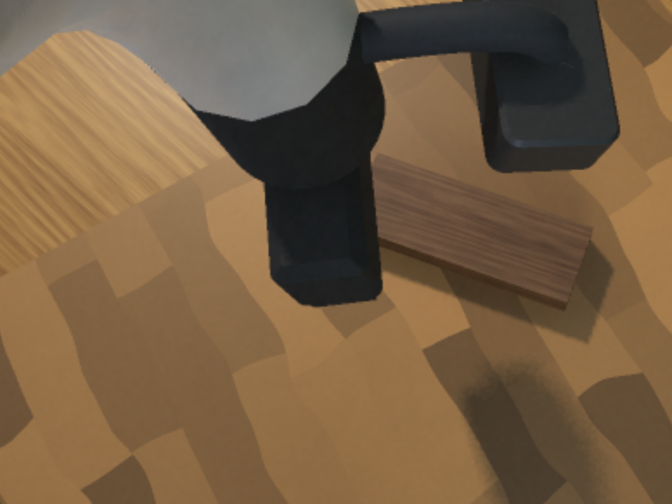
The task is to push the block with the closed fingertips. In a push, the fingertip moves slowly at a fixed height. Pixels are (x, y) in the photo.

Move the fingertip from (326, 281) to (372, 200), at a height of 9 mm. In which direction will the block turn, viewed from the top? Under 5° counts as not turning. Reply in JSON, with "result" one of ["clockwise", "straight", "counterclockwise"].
{"result": "clockwise"}
